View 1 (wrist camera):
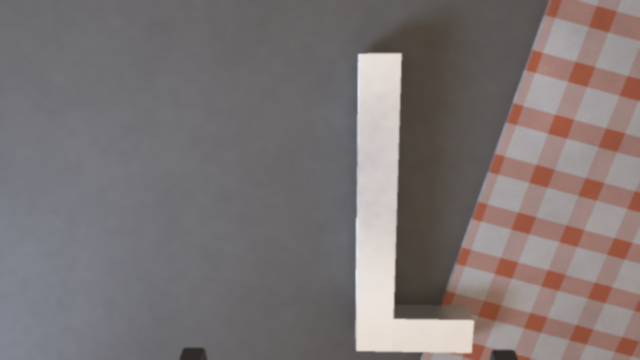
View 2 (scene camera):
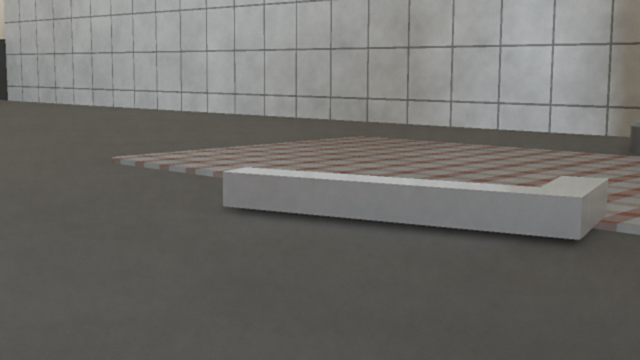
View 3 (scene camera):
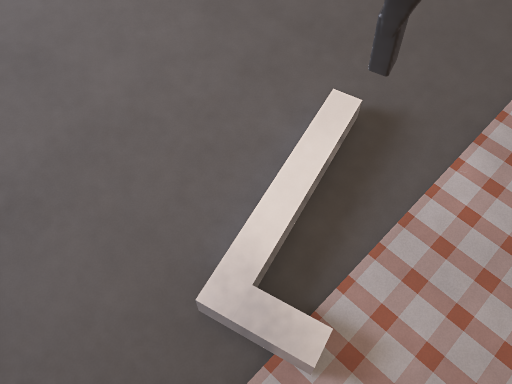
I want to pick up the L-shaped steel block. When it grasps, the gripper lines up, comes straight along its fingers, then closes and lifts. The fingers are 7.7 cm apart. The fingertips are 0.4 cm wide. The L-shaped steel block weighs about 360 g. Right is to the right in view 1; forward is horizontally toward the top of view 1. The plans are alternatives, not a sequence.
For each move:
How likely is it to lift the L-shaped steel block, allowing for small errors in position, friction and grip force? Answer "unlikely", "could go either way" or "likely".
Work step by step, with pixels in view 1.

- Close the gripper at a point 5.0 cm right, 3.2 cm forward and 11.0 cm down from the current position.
Open fingertips: (370, 161) and (537, 159)
Their height above the table: 0.3 cm
Way in: a finger hits the L-shaped steel block at (359, 180).
Answer: unlikely

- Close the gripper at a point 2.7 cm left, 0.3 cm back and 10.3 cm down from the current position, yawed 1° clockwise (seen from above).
Open fingertips: (208, 233) and (368, 236)
Their height above the table: 1.0 cm
Way in: a finger hits the L-shaped steel block at (379, 248).
Answer: unlikely
